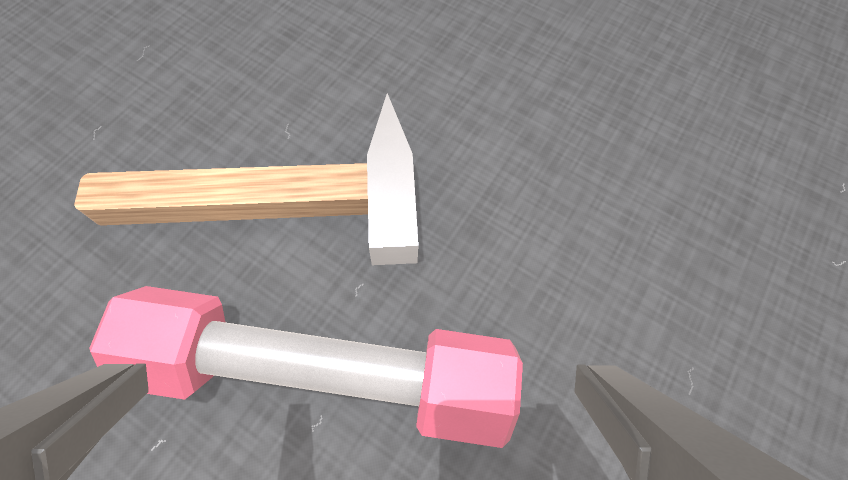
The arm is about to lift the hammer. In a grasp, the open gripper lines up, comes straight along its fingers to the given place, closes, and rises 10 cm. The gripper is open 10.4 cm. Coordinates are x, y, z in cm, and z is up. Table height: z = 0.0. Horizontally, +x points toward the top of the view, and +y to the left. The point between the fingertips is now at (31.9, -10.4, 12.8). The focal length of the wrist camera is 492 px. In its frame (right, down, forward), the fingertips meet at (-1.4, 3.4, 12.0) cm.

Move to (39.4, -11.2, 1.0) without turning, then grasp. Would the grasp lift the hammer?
No

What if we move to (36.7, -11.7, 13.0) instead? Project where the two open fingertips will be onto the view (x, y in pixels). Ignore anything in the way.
(232, 197) and (603, 202)
